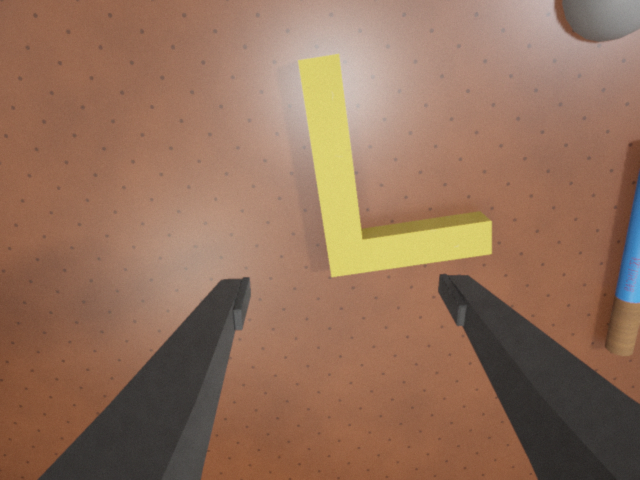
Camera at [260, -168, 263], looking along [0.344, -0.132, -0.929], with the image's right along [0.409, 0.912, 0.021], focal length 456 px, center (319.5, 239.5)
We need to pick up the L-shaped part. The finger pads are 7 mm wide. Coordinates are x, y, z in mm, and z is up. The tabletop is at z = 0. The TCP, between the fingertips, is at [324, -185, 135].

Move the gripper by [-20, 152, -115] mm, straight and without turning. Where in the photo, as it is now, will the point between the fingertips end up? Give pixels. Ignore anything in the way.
[597, 26]

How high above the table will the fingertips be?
20 mm

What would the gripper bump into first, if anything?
Nothing
